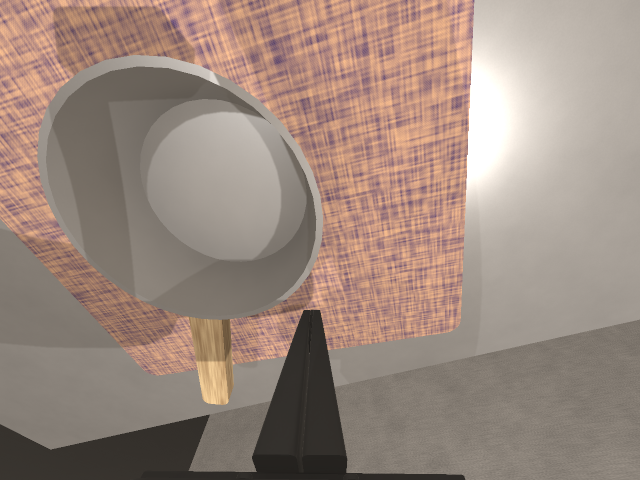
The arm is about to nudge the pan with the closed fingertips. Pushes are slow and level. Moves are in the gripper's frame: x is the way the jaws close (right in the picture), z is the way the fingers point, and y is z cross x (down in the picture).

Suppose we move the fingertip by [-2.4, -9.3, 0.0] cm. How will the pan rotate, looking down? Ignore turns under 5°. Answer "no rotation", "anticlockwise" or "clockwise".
anticlockwise
